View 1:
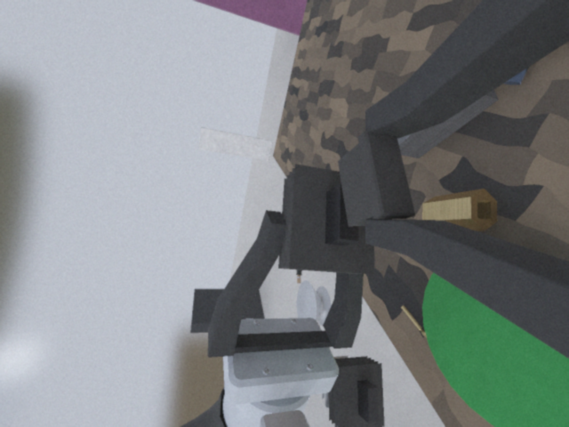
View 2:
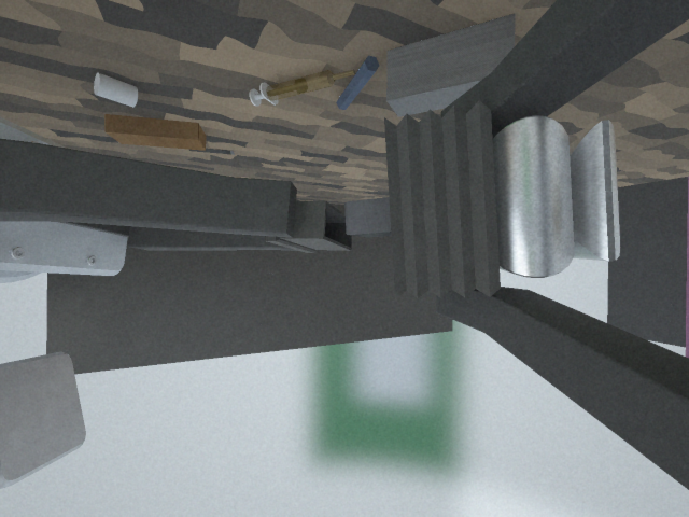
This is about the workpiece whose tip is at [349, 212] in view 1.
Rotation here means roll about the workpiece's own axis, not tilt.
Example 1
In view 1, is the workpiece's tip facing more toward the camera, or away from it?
Toward
